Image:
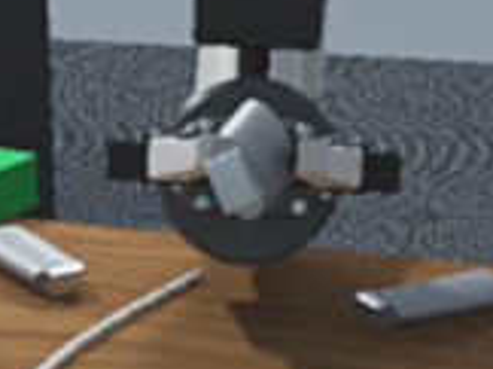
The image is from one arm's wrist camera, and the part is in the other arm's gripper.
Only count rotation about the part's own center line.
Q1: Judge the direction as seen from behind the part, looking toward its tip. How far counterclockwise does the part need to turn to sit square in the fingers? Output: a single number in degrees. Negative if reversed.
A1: 28

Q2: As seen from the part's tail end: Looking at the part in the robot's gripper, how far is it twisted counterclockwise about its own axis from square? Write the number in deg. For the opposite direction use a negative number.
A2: -28

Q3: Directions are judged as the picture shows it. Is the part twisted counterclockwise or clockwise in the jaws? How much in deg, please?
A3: Counterclockwise, 28°
